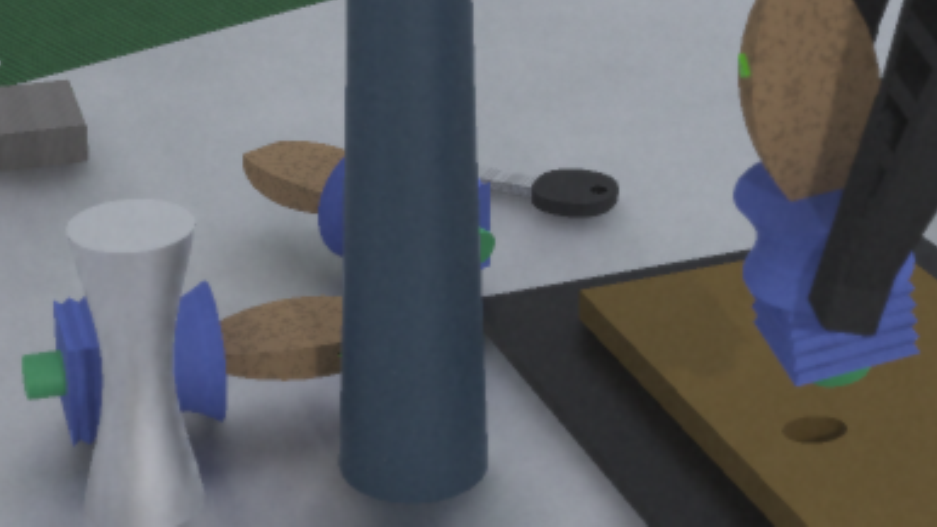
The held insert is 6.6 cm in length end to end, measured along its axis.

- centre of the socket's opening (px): (814, 429)
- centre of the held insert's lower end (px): (838, 372)
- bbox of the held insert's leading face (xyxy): [808, 358, 868, 386]
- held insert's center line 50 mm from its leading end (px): (809, 85)
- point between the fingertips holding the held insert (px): (811, 260)
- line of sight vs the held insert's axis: 54 degrees
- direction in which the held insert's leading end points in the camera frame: [0.15, 0.91, 0.39]
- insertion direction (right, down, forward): [0.00, 0.96, 0.29]
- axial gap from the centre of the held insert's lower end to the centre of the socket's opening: 24.7 mm
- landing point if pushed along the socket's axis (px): (831, 514)

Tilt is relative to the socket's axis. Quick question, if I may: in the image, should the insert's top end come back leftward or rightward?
It should come back 7° rightward.

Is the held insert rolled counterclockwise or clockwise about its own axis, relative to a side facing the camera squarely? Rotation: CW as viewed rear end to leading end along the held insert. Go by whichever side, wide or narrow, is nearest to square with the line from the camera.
counterclockwise

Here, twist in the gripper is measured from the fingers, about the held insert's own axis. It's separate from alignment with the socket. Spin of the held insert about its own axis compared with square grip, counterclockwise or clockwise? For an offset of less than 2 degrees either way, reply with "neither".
counterclockwise

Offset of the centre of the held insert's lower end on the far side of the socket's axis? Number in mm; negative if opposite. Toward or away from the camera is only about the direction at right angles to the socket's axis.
-25.6

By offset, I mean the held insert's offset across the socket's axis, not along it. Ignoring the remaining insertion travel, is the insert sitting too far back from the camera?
No.

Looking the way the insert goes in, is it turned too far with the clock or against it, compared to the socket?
With it

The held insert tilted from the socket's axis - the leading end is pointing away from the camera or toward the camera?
away

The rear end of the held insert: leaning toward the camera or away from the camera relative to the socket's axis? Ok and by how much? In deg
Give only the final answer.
toward, 8 degrees
